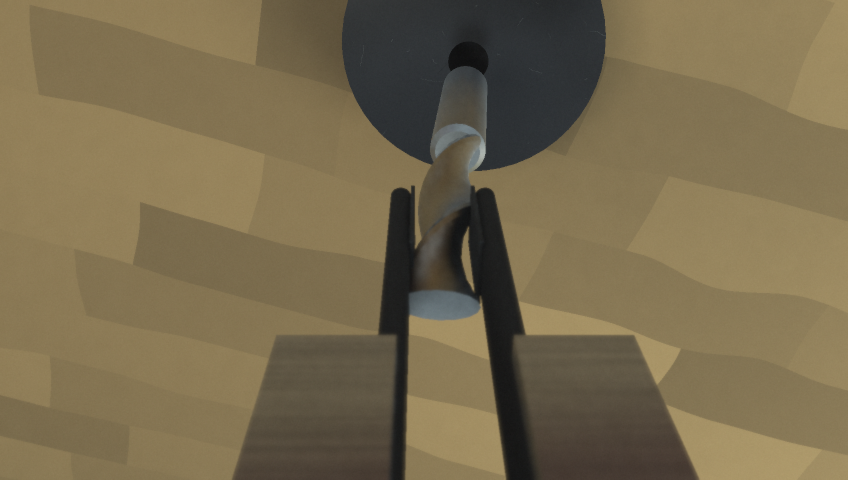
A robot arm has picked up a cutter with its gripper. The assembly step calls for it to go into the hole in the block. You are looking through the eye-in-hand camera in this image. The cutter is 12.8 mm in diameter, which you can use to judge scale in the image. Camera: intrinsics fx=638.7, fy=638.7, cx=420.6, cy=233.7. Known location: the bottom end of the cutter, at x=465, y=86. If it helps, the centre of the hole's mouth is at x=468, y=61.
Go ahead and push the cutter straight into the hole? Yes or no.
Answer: Yes. It's lined up and straight, so guide it straight in.
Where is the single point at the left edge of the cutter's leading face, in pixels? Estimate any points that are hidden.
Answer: x=447, y=84
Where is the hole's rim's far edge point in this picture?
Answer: x=466, y=81
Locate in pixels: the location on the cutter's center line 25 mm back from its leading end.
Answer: x=461, y=117
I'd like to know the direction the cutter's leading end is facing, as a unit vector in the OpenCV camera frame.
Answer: [0.10, -0.52, 0.85]
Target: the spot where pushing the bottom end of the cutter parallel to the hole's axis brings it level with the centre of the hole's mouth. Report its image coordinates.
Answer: x=468, y=61
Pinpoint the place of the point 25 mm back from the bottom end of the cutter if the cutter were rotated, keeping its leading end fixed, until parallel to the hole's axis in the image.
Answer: x=461, y=117
